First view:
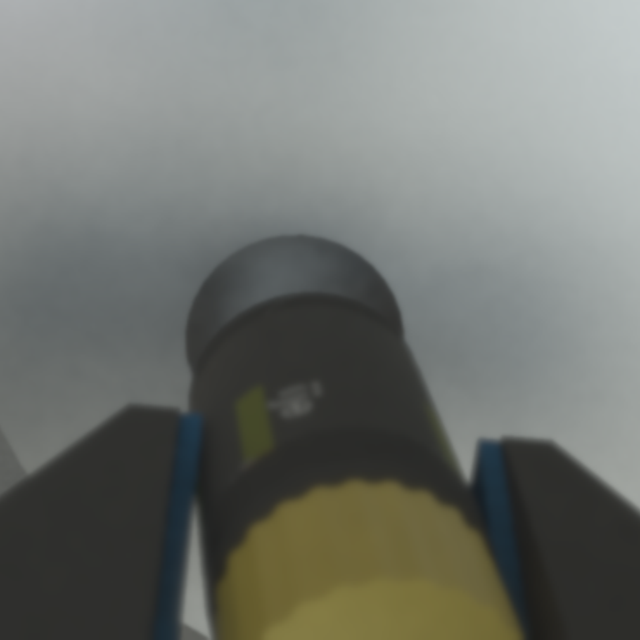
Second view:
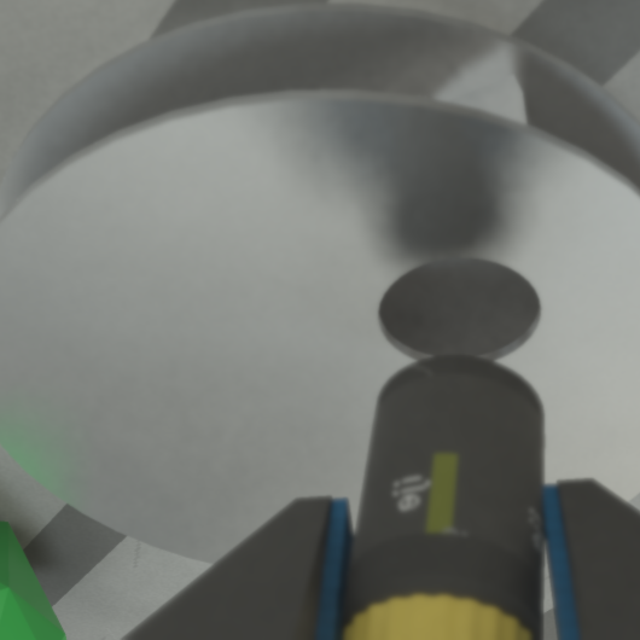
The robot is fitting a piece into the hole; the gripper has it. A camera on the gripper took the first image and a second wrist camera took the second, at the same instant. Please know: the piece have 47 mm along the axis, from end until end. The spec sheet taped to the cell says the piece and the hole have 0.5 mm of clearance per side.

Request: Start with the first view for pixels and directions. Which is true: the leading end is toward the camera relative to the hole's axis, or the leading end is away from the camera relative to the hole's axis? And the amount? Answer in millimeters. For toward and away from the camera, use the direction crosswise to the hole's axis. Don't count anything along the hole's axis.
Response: away, 0.2 mm

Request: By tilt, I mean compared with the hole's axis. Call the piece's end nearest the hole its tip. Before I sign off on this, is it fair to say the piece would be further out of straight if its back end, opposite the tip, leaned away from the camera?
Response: Yes

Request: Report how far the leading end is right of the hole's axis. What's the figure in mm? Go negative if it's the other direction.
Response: 0.4

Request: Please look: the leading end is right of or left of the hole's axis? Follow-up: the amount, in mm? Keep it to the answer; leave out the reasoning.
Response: right, 0.4 mm

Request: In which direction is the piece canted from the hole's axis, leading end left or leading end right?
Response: left
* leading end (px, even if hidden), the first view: (303, 391)
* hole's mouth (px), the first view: (294, 342)
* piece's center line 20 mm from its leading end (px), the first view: (330, 502)
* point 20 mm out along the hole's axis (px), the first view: (299, 407)
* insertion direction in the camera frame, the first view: [-0.03, -0.18, 0.98]
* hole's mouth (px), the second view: (459, 315)
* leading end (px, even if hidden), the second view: (460, 404)
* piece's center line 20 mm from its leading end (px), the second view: (449, 534)
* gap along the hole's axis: 14.9 mm
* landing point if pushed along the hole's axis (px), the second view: (456, 314)
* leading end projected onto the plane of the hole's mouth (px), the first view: (299, 344)
